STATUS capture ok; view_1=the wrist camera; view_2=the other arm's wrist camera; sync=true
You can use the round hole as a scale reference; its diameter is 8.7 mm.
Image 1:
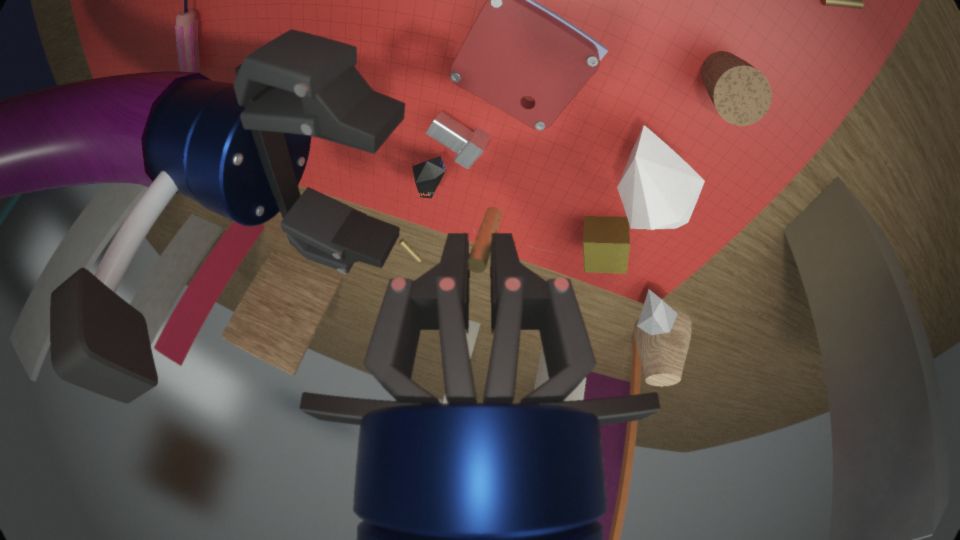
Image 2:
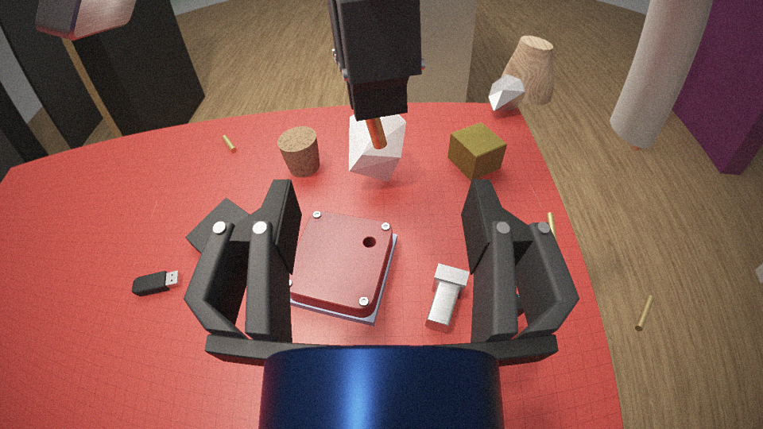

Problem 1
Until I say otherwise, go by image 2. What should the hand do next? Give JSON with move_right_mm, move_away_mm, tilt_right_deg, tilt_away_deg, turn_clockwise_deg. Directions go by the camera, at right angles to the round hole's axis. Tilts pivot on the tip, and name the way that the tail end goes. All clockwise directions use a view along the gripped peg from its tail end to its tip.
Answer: {"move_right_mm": -11.5, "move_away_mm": -0.7, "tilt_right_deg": 10, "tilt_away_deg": 0, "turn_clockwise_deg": 0}
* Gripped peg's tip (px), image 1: (493, 213)
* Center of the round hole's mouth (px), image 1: (527, 103)
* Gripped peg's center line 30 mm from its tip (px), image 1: (477, 261)
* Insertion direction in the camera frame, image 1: [0.25, -0.79, 0.57]
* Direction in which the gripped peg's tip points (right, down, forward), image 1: [0.22, -0.68, 0.70]
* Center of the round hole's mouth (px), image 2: (369, 241)
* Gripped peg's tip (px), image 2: (380, 144)
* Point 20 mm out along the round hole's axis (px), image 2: (367, 224)
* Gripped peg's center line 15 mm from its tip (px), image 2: (373, 120)
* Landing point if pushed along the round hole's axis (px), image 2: (386, 239)
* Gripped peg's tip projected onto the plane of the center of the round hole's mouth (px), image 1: (524, 119)
